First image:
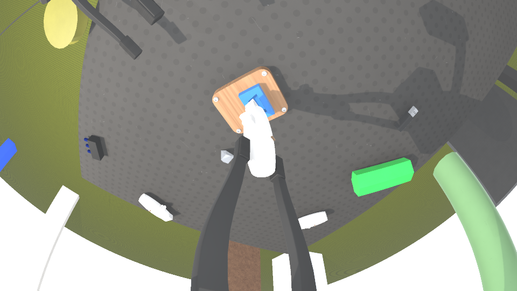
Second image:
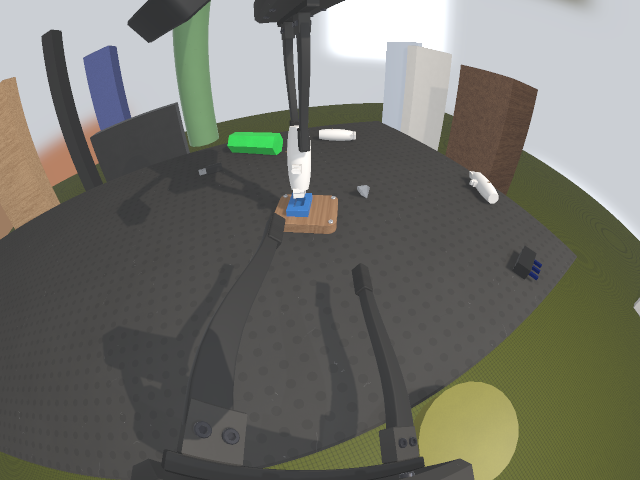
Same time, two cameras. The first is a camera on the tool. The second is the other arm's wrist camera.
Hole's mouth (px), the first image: [257, 105]
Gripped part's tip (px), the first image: [254, 108]
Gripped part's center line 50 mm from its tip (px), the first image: [260, 149]
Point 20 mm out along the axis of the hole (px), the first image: [257, 115]
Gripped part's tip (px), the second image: [300, 194]
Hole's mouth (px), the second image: [299, 201]
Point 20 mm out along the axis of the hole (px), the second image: [298, 184]
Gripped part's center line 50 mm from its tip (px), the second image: [299, 146]
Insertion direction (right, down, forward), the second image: [0.02, 0.74, 0.67]
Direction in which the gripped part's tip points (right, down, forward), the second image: [0.00, 0.86, 0.51]
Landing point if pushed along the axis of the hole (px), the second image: [300, 202]
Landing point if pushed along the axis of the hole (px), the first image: [254, 103]
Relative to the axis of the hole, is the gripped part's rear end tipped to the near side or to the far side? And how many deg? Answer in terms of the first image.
Far side, 10 degrees
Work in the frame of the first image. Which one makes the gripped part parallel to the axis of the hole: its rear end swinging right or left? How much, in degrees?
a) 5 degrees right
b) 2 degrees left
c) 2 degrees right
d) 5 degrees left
d
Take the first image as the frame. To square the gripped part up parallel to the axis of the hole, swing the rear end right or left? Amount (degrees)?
Left, 5 degrees
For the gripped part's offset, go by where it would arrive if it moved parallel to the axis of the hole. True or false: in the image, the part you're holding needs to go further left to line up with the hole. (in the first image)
False
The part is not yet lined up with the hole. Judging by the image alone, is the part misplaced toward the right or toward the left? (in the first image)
Toward the left
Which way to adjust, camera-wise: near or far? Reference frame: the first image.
Far.
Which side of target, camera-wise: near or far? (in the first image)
Near.
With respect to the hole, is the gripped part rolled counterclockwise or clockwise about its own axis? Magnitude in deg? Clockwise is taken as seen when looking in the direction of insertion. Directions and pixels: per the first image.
Counterclockwise, 1 degree
